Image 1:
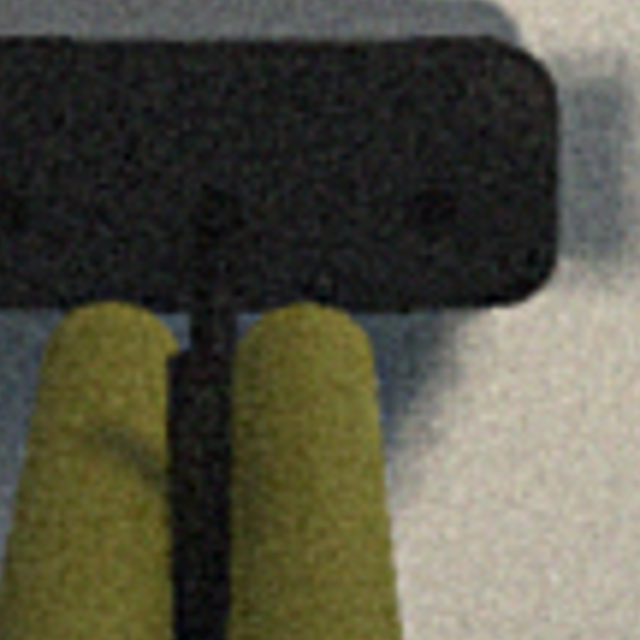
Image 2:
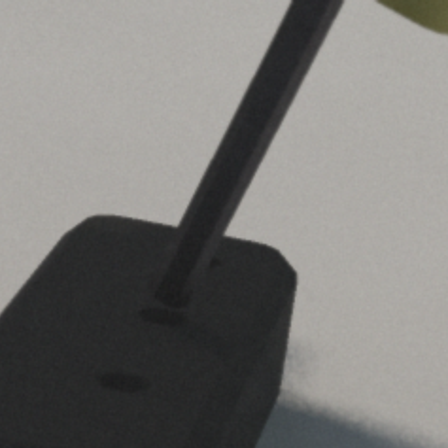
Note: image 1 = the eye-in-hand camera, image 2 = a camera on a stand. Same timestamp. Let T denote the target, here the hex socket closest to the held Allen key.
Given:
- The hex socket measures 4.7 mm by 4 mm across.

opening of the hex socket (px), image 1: [218, 216]
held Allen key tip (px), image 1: [218, 219]
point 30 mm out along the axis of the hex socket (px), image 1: [213, 287]
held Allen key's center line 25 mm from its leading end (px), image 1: [211, 386]
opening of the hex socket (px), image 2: [163, 317]
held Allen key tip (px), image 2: [166, 298]
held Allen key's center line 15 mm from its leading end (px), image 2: [244, 144]
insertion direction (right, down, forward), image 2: [-0.14, 0.88, 0.46]
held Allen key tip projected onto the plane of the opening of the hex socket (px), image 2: [163, 316]
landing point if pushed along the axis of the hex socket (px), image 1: [218, 216]
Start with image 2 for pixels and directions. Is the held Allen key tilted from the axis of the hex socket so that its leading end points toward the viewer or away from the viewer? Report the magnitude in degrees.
3° away
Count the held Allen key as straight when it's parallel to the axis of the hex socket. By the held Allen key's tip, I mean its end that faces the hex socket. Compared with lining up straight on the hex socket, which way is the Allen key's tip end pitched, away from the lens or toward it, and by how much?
Away from the lens, 3°
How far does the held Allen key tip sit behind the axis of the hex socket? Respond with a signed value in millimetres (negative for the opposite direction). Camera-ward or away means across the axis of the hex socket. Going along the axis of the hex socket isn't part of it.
0.0
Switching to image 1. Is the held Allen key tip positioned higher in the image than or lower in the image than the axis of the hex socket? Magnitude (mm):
0.0 mm
